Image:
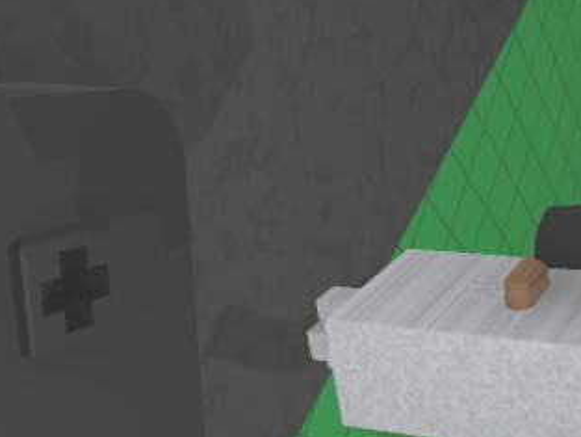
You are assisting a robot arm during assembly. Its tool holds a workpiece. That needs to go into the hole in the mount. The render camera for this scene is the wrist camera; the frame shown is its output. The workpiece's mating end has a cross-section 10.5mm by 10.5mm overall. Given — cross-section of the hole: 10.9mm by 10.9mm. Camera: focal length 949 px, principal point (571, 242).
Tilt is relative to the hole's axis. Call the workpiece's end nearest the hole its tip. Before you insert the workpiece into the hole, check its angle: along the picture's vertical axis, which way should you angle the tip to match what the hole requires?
Up
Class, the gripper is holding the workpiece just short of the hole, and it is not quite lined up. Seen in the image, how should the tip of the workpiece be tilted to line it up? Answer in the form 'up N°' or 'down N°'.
up 2°
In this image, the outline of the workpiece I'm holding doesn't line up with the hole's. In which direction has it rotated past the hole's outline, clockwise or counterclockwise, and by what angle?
Counterclockwise, 10°.
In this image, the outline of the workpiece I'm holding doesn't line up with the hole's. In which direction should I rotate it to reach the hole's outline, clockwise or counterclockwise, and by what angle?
Clockwise, 10°.
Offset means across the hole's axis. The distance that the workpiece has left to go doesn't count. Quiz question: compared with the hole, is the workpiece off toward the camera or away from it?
Away from it
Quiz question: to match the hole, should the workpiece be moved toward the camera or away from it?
Toward it
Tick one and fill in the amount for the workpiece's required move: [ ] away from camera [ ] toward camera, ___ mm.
Toward camera, 14.9 mm
